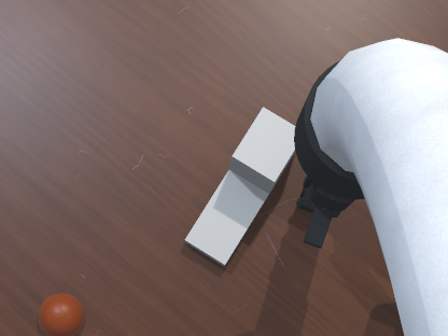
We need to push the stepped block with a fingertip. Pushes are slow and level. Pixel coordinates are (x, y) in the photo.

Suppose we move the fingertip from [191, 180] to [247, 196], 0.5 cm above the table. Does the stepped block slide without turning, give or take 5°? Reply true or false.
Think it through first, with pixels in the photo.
In the photo, it goes mostly right.
The center of mass is at [255, 169]. Projected to the push's height, it's at [254, 174].
The push's line passes below the center of mass.
Pushing right, below the center of mass, turns it counterclockwise.
Answer: false
